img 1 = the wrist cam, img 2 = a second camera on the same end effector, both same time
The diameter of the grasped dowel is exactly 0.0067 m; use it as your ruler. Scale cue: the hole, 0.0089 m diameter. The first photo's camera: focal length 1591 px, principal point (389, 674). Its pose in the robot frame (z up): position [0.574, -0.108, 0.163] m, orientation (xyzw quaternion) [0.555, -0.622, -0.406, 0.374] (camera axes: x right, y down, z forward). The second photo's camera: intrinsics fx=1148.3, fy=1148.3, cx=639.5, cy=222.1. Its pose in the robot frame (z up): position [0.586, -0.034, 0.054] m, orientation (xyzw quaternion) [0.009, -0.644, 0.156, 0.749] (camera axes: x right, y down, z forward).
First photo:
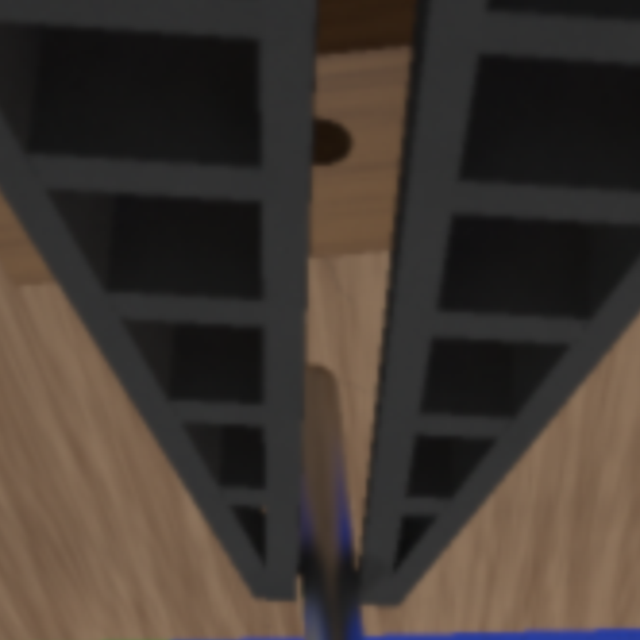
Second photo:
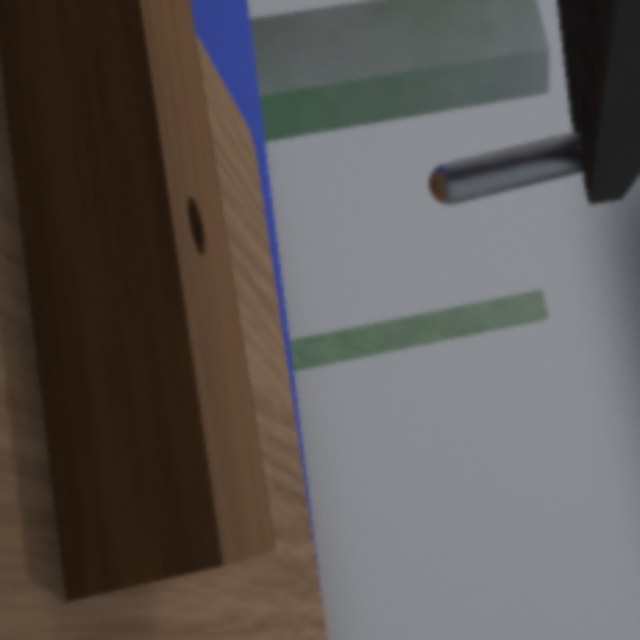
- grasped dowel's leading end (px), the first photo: (309, 368)
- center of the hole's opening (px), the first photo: (318, 143)
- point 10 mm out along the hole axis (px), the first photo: (318, 205)
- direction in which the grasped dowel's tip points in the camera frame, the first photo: [-0.10, -0.93, 0.35]
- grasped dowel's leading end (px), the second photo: (429, 189)
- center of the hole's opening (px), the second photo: (196, 226)
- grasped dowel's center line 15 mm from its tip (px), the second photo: (523, 165)
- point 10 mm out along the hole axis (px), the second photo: (265, 213)
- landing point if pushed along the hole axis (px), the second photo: (197, 231)
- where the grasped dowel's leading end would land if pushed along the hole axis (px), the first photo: (311, 142)
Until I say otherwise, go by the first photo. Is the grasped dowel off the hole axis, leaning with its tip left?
yes
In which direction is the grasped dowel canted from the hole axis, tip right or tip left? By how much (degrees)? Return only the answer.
4.8° left
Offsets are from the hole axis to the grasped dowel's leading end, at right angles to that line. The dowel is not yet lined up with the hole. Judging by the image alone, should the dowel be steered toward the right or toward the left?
Toward the right
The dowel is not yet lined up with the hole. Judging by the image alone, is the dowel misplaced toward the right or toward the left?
Toward the left
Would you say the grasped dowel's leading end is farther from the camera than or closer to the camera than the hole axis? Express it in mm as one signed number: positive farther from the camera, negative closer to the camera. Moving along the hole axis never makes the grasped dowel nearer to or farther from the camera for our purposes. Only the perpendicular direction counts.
-0.1
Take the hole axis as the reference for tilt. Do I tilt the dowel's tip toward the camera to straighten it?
No.
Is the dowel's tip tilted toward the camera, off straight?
Yes.
